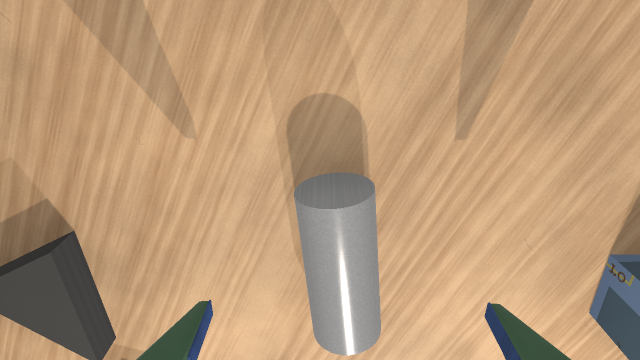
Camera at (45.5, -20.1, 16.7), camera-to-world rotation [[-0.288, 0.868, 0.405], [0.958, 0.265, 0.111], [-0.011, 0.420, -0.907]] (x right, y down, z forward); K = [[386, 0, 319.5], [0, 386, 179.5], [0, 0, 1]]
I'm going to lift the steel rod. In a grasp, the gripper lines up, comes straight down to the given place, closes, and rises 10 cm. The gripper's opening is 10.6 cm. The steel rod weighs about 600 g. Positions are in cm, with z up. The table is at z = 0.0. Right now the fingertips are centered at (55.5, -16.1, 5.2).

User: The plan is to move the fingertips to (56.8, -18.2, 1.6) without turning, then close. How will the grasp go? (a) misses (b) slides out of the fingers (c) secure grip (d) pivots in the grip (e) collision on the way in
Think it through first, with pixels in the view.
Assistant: Open fingertips: (184, 261) and (405, 262)
Their height above the table: 1.6 cm
Way in: clear.
The fingers overlap it by 1.9 cm from their tips.
Width at the pads: 3.5 cm
Once gripped, the pads press on it head-on.
Weight: about 600 g
Center of mass: (341, 264), 0.0 cm horizontally from the middle of where it's gripped
The pads can hold that.
Answer: c
